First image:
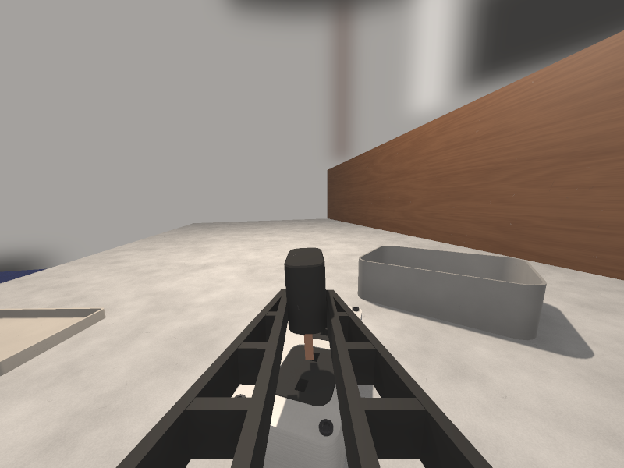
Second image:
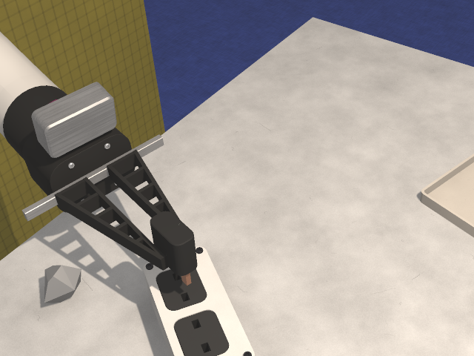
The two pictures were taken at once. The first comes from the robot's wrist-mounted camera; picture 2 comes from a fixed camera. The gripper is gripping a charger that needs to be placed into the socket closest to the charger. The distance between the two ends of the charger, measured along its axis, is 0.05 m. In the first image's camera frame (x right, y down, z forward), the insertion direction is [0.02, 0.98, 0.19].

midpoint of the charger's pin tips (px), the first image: (309, 342)
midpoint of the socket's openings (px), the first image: (308, 369)
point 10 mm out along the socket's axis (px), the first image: (308, 353)
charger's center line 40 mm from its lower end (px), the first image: (305, 273)
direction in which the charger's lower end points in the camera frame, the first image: [0.05, 0.98, 0.19]
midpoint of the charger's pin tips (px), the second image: (178, 273)
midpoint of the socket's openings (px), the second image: (180, 286)
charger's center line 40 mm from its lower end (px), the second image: (172, 236)
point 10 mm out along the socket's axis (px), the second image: (179, 278)
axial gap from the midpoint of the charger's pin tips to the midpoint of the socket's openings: 16 mm
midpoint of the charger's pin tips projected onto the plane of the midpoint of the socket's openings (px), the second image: (180, 287)
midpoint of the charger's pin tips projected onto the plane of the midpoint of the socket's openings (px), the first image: (309, 368)

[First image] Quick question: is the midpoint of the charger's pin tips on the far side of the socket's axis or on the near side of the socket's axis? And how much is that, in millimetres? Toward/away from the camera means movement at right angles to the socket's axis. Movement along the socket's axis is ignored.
far side, 1 mm

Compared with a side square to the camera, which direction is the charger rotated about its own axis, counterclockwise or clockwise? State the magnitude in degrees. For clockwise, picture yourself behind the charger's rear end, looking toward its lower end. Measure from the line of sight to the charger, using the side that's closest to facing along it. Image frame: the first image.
clockwise, 2°

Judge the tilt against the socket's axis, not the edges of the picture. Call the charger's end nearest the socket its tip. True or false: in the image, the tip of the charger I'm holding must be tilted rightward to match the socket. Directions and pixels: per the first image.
False

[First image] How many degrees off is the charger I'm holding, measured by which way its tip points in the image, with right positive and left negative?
2°

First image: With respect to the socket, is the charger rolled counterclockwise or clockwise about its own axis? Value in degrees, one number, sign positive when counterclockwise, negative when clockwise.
+18
